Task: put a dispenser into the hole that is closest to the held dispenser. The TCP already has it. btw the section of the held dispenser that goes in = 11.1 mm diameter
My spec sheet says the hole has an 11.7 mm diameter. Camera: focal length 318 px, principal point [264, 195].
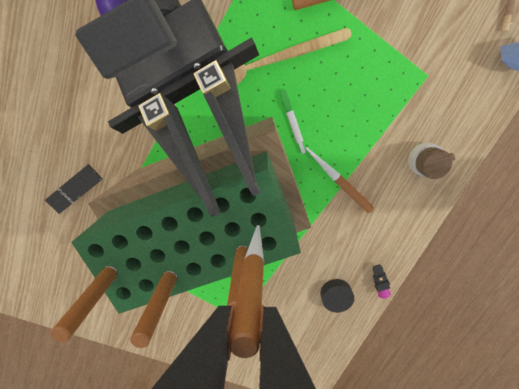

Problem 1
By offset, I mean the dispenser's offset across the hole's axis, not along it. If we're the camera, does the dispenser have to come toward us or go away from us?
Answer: toward us
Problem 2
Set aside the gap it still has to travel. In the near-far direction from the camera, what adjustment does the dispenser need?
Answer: Move it nearer the camera.
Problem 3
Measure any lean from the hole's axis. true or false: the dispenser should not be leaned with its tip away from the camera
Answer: true
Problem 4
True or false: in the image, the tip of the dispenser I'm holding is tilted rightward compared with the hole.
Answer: True
